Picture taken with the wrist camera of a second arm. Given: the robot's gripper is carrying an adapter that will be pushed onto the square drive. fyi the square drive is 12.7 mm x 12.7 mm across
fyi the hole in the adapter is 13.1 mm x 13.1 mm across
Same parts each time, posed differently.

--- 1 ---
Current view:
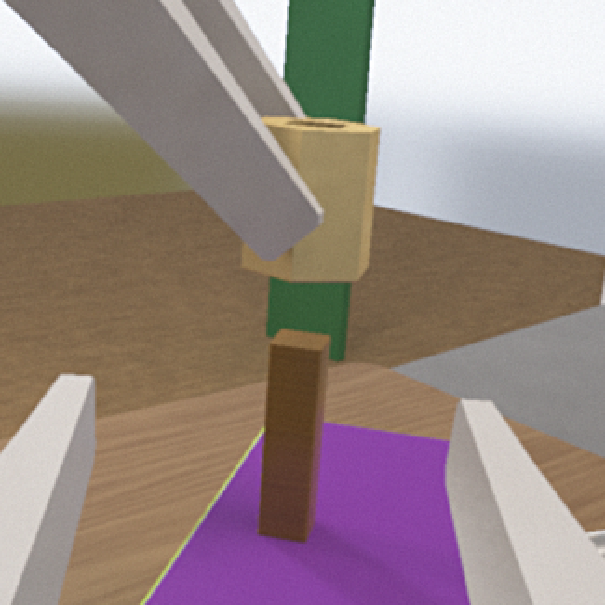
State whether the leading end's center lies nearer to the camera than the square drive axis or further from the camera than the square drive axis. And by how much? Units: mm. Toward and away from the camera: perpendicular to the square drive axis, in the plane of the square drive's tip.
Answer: 0 mm
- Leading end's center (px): (306, 267)
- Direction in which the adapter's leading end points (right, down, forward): [-0.07, 0.96, 0.26]

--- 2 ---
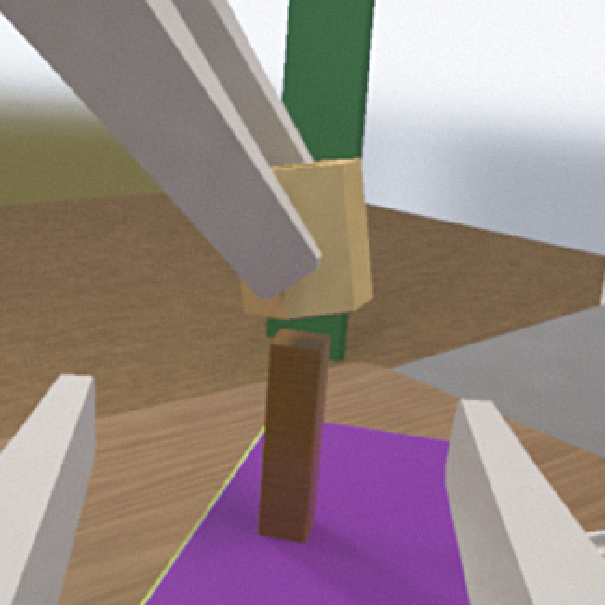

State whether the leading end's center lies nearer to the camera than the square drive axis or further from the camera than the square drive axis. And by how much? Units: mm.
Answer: 0 mm
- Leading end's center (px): (309, 306)
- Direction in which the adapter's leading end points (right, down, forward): [0.09, 0.98, 0.16]
